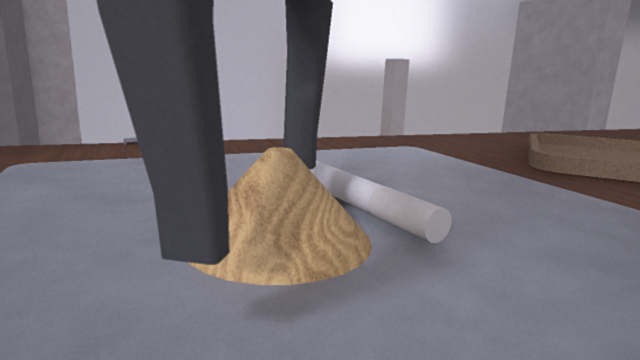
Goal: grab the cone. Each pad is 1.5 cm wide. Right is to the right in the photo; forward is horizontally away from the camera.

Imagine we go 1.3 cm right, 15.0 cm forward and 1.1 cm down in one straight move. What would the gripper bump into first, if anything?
The cone
